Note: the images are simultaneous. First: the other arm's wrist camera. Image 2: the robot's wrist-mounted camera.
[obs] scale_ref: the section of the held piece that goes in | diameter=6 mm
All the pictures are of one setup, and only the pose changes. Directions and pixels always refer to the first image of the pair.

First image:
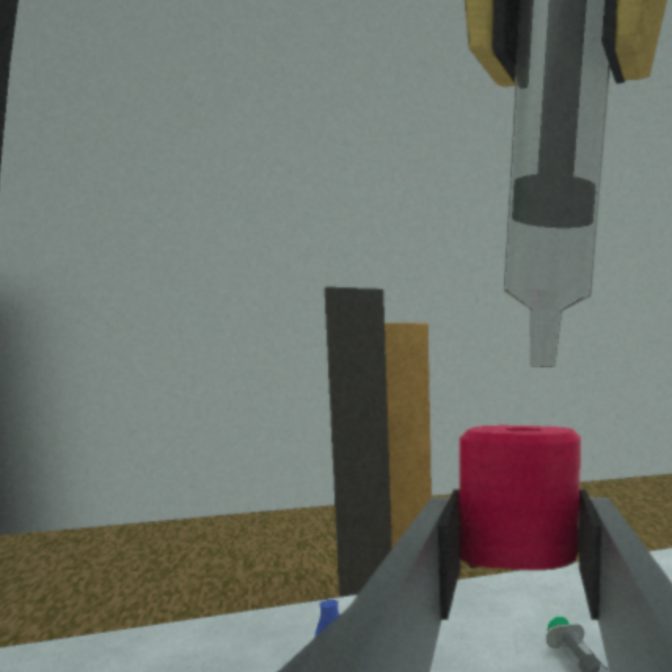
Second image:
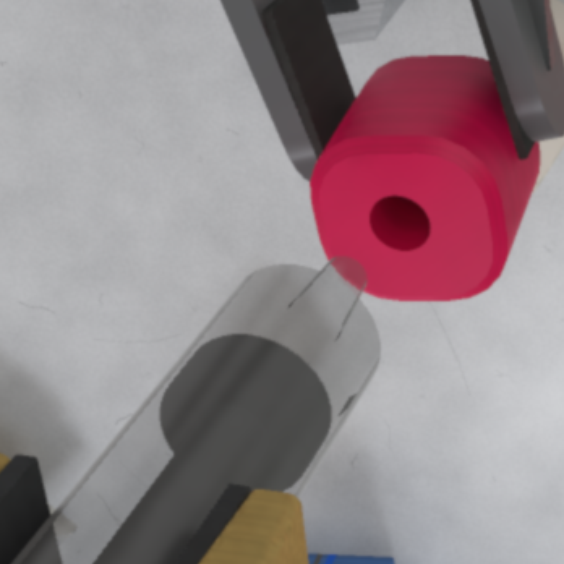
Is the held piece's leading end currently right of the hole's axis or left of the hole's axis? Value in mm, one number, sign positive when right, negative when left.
3

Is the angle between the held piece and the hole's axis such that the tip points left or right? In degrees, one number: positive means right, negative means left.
-3

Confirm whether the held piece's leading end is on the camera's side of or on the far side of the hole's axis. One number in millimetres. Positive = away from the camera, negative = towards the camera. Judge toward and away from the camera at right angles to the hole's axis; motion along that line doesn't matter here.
0

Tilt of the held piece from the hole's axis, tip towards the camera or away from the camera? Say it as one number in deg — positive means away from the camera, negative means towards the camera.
3

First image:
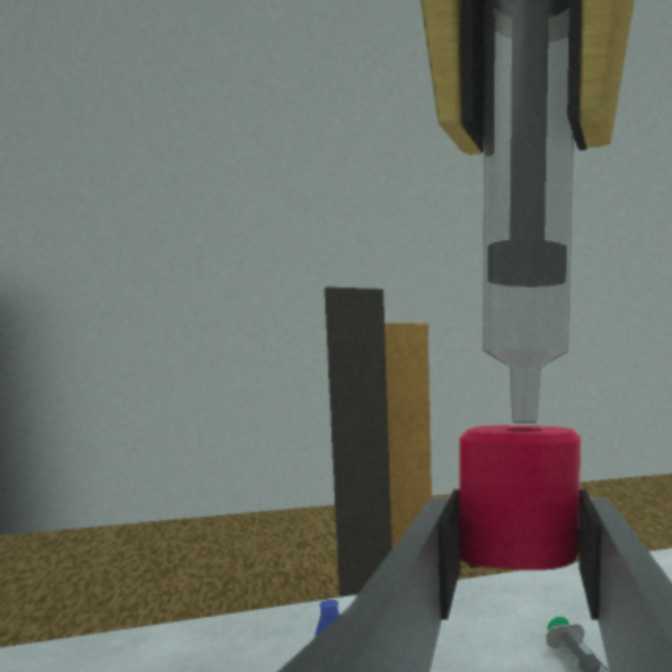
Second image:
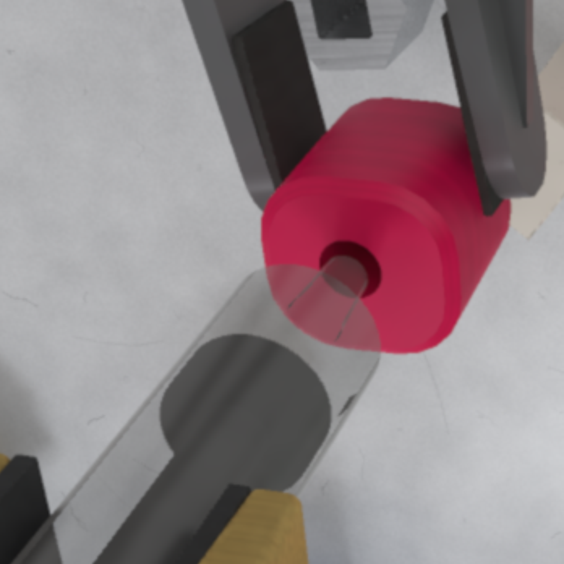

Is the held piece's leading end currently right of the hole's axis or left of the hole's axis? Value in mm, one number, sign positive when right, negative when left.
0

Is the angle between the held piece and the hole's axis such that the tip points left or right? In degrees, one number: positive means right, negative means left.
0

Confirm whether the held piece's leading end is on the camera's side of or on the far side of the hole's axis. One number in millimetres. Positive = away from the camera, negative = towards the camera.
0

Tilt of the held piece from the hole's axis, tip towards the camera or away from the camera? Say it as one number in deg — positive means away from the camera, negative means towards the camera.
0
